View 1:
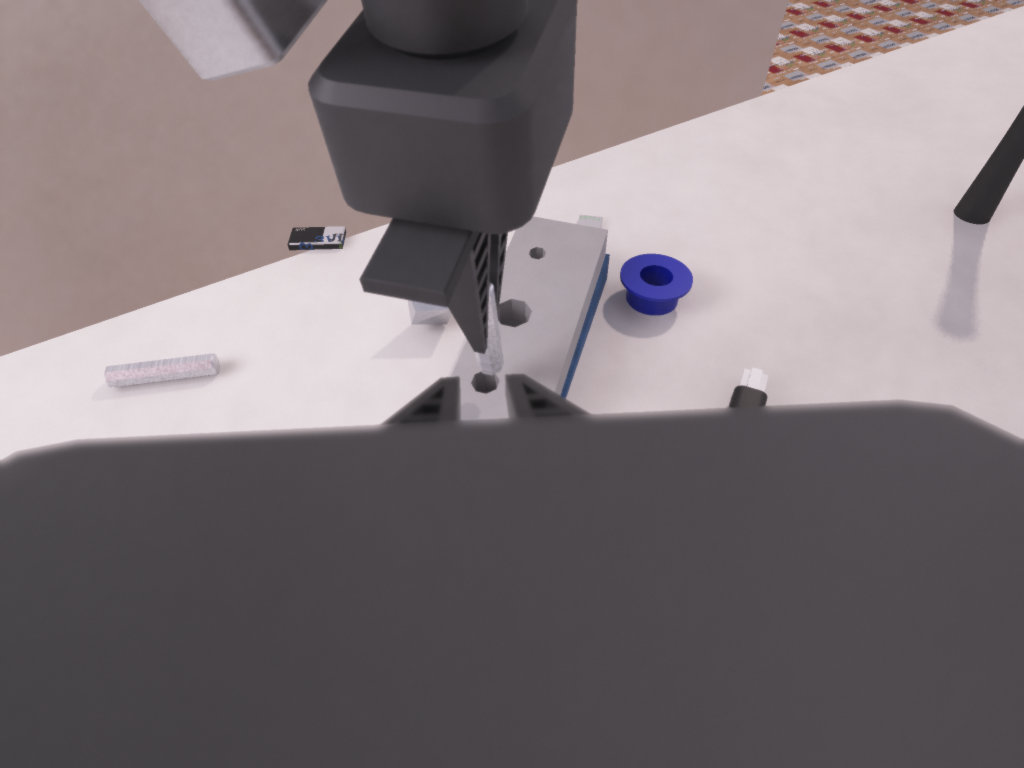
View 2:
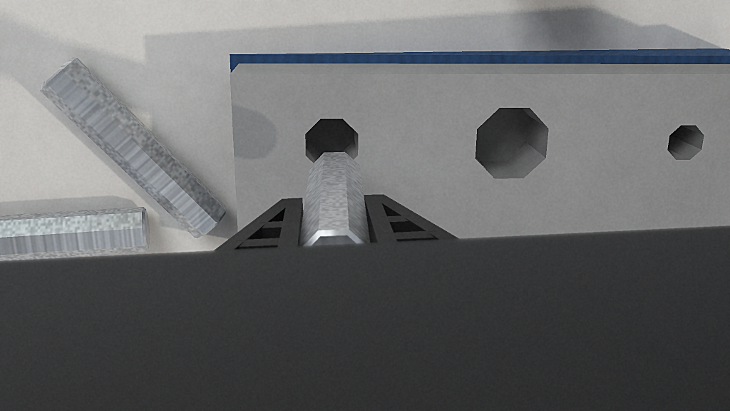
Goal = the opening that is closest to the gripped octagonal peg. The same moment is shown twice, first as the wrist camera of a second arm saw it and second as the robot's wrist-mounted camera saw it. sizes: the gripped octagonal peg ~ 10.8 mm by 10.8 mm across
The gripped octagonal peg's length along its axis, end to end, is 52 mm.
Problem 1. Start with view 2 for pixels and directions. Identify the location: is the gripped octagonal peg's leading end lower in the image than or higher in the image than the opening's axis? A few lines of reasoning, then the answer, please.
Tip at [335, 175], opening at [331, 144]
Gap along the axis ≈ 13.7 mm
Pushed straight in, it lands at [333, 159]
Its miss has a component of 15.0 px toward the bottom of the picture
Scale that way ≈ 4.12 px/mm
Offset = 15.0 / 4.12 = 3.6 mm
Answer: lower

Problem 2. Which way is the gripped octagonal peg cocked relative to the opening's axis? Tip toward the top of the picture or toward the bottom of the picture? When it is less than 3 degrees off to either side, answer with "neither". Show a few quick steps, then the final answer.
Tip at [335, 175]
30 mm back along its center line: [335, 218]
If it were straight, that would be at [340, 221]
The difference has a component of 2.9 px toward the top of the picture
At about 5.32 px/mm, that's 2.9 / 5.32 = 0.5 mm
Its rear end leans asin(0.5 / 30) = 1° that way, so its tip points toward the bottom of the picture
Answer: neither
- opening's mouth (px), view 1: [485, 381]
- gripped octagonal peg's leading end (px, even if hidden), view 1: [491, 365]
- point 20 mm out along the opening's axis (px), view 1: [481, 355]
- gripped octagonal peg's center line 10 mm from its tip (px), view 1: [488, 352]
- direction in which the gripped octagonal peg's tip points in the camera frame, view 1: [0.07, 0.54, 0.84]
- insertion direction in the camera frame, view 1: [0.04, 0.56, 0.83]
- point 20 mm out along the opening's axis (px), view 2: [334, 167]
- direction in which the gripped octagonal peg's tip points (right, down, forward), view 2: [-0.04, -0.30, 0.95]
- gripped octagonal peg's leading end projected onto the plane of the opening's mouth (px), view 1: [493, 382]
